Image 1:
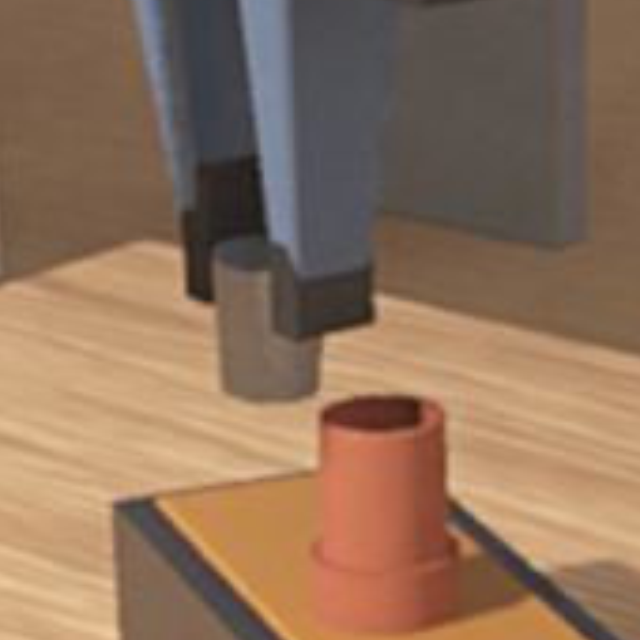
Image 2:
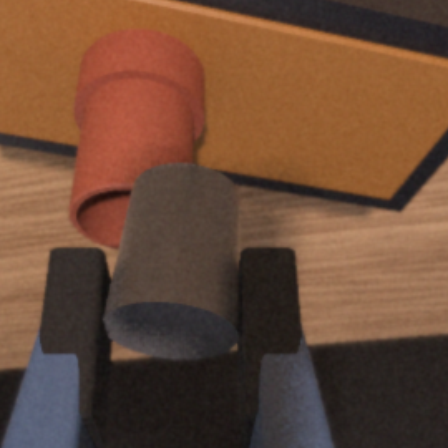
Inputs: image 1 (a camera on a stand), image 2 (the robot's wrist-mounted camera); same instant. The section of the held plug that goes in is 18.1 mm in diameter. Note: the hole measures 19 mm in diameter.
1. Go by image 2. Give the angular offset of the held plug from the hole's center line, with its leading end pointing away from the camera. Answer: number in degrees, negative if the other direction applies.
-1

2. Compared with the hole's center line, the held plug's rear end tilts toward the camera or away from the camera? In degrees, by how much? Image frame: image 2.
1 degree away

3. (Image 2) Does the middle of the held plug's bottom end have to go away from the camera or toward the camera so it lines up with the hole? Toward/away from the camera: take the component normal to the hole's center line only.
away

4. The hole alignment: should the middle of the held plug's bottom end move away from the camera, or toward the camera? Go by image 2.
away

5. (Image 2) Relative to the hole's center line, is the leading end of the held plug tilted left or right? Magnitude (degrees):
3 degrees right
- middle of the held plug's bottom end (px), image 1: (269,386)
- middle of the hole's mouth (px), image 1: (381,413)
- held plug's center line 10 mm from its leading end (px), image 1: (270,330)
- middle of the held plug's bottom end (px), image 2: (185,196)
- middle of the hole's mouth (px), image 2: (129,221)
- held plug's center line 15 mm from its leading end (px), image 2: (176,280)
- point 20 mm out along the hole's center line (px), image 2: (119,322)
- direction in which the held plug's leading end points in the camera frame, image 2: [0.08, -0.85, 0.51]
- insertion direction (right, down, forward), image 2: [0.03, -0.85, 0.52]
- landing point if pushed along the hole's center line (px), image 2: (187,169)
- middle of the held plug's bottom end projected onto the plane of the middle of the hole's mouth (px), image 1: (271,415)
